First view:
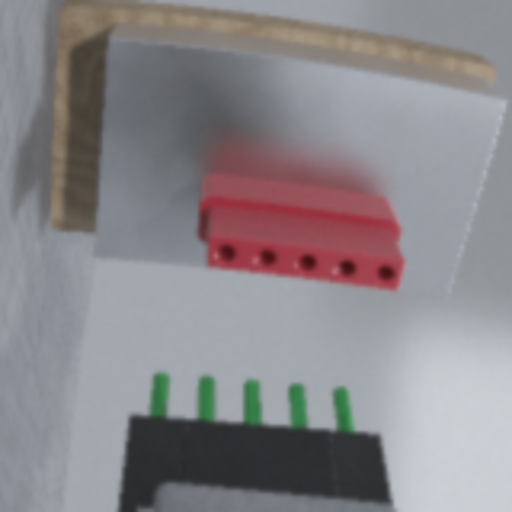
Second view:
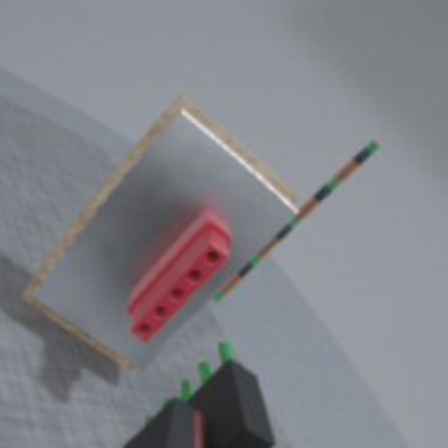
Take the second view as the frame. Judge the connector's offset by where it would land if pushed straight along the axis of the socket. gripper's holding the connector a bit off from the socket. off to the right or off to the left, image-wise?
to the right

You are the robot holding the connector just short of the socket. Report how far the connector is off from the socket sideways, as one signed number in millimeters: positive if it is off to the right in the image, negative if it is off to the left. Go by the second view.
+2.4 mm

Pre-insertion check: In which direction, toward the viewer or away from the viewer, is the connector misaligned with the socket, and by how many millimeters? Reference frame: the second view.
Away from the viewer, 15.3 mm

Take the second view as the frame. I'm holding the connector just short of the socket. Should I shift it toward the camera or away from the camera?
I should shift it toward the camera.

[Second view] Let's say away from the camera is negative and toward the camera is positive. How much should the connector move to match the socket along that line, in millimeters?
+15.3 mm

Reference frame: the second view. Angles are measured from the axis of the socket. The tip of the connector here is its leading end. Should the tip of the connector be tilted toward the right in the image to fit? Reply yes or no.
yes

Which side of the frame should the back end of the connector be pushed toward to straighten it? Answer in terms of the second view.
Left
